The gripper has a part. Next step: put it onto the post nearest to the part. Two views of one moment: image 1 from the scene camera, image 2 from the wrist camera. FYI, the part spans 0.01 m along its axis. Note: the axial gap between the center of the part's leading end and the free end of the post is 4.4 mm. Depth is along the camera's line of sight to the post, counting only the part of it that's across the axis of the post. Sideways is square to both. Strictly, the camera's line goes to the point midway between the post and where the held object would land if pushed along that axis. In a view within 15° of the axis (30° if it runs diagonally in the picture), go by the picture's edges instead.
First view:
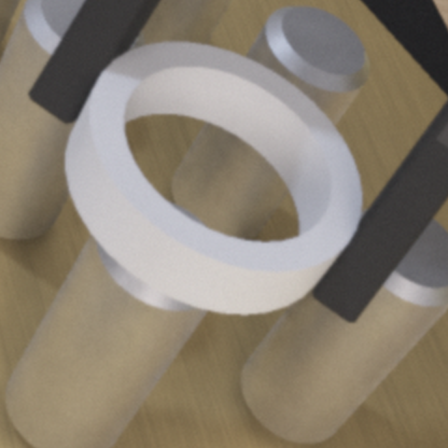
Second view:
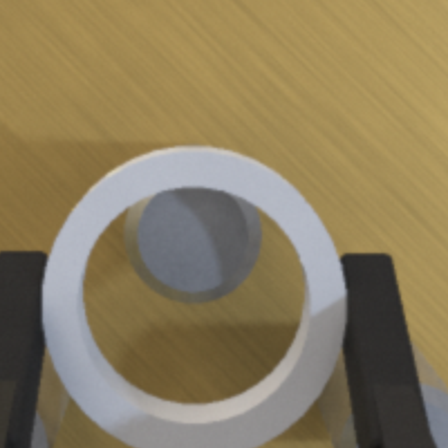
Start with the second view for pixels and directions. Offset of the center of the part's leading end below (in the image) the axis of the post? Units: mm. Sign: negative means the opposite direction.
7.1
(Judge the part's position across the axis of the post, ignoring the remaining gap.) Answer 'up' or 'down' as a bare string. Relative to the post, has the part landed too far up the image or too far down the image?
down
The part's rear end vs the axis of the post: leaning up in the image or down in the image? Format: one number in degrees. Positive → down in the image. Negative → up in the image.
0
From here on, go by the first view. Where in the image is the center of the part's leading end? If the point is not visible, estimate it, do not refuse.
(201, 196)
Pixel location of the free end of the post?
(167, 244)
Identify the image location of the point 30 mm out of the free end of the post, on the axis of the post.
(259, 100)
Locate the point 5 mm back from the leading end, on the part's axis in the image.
(215, 174)
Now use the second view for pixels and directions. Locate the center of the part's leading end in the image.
(193, 291)
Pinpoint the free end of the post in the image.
(192, 235)
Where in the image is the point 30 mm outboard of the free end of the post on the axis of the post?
(193, 268)
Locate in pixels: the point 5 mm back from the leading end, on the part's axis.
(193, 297)
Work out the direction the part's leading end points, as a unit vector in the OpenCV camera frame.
[0.03, 0.07, 1.00]
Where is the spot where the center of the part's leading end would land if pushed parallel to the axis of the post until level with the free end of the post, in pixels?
(193, 286)
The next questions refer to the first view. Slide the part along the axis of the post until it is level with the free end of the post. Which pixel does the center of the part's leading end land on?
(188, 215)
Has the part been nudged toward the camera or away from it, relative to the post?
Away from it
